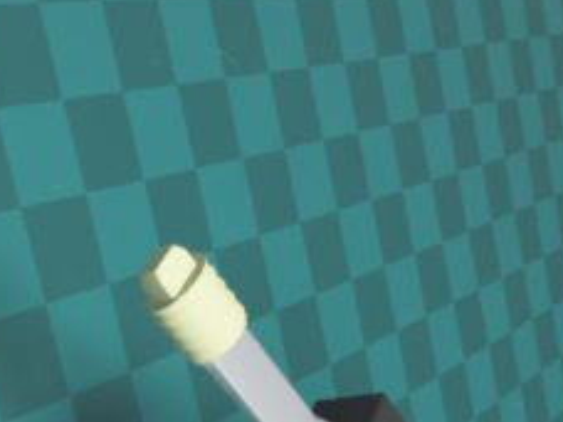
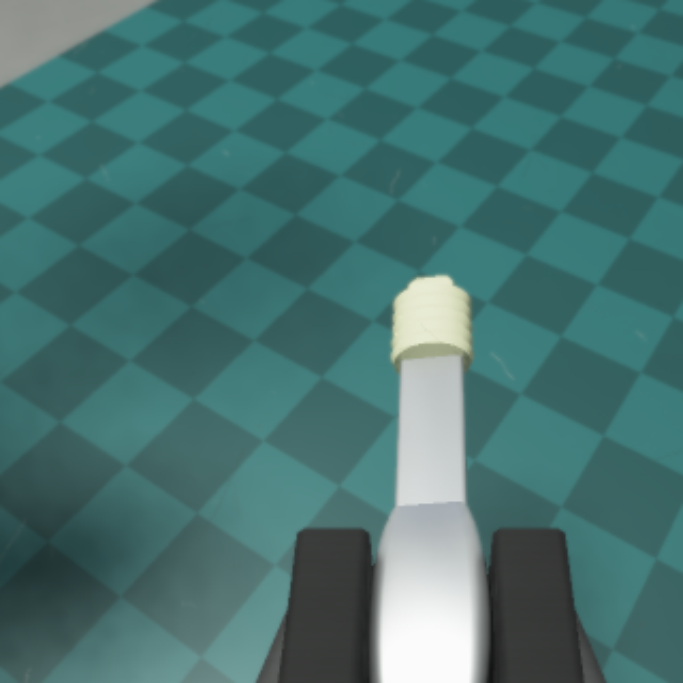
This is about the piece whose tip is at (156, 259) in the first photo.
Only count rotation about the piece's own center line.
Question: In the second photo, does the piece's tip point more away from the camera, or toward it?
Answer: away
